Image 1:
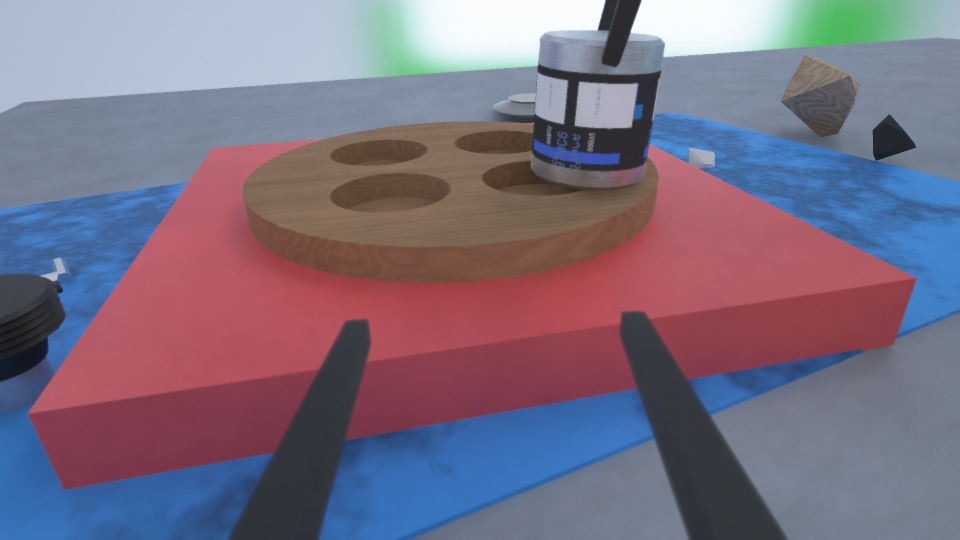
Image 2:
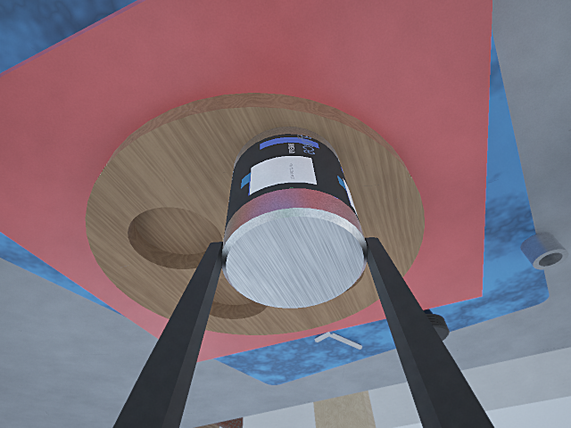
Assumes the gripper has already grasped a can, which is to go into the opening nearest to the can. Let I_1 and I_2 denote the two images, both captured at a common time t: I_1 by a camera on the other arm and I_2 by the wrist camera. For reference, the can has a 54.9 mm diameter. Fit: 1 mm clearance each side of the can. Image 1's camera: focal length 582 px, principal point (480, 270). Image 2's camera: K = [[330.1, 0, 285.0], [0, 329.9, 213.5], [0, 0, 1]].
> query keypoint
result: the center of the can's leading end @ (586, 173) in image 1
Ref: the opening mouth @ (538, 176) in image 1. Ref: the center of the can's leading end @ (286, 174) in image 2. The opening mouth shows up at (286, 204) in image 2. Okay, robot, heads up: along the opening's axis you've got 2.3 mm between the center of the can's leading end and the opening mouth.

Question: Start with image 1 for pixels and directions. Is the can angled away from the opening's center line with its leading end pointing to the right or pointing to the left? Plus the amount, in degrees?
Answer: 3.0° left
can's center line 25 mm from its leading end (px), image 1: (592, 122)
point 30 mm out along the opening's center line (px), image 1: (540, 115)
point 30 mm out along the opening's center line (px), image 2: (289, 244)
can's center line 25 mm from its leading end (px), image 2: (289, 204)
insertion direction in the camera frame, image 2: [-0.05, -0.68, 0.73]
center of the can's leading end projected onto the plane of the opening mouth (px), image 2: (286, 171)
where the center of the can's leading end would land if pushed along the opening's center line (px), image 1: (586, 177)
